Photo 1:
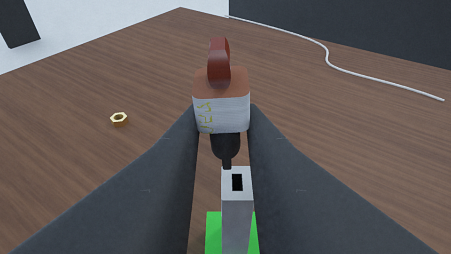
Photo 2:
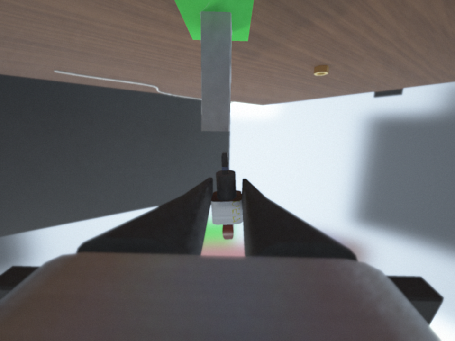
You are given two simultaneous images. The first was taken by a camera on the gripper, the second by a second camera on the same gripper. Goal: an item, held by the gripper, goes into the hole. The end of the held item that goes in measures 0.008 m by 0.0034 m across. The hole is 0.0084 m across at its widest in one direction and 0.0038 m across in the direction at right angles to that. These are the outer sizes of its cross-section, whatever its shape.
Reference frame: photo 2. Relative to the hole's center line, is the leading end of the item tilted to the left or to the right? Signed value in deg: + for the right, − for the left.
-4

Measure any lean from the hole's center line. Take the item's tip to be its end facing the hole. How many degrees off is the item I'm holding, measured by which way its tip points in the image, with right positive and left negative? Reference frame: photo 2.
-4°

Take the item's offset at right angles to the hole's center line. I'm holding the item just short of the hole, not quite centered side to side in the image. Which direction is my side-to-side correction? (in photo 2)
Leftward.

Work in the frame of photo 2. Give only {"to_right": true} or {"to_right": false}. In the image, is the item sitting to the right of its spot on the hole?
{"to_right": true}
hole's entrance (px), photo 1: [237, 182]
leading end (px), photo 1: [227, 164]
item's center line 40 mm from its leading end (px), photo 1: [219, 69]
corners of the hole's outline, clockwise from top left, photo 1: [232, 174], [241, 174], [242, 190], [232, 190]
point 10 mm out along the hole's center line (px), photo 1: [238, 165]
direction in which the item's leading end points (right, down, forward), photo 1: [0.06, 0.76, 0.65]
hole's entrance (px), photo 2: [216, 131]
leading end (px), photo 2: [224, 152]
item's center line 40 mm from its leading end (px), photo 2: [228, 222]
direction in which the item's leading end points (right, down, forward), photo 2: [-0.04, -0.98, -0.21]
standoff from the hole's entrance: 11 mm
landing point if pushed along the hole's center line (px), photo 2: [225, 131]
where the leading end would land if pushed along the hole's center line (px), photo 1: [227, 182]

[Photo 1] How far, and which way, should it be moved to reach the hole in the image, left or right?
4 mm right
